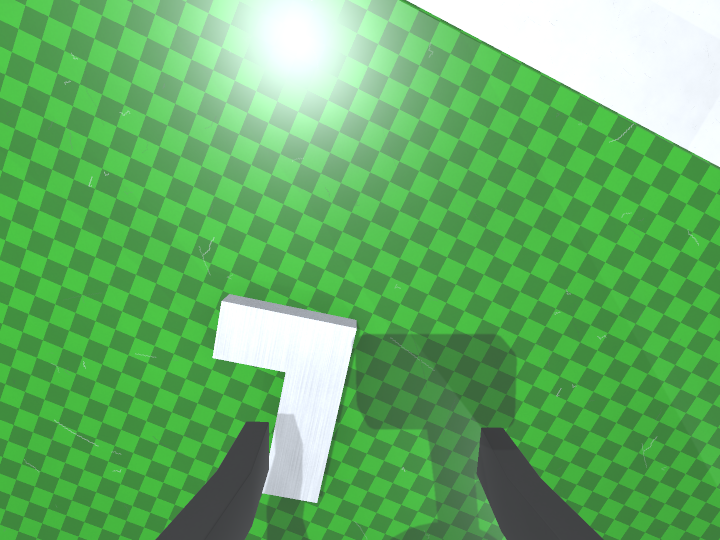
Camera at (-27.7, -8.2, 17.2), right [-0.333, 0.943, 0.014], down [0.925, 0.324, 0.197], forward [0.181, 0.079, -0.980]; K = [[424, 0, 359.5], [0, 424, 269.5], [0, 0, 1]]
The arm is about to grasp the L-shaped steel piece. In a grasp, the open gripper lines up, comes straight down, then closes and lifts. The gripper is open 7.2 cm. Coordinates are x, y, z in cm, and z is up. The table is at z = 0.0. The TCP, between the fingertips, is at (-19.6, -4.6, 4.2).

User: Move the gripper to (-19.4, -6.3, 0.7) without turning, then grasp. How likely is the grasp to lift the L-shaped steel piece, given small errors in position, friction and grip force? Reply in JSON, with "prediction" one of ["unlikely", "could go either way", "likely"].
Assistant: {"prediction": "could go either way"}

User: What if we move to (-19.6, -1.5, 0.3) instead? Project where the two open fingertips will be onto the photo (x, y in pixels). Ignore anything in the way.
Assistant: (354, 412) and (517, 417)

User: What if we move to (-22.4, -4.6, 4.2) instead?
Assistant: (294, 373) and (511, 378)

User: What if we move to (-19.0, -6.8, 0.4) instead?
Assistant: (233, 388) and (401, 392)

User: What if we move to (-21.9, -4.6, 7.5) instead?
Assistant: (270, 446) and (550, 452)
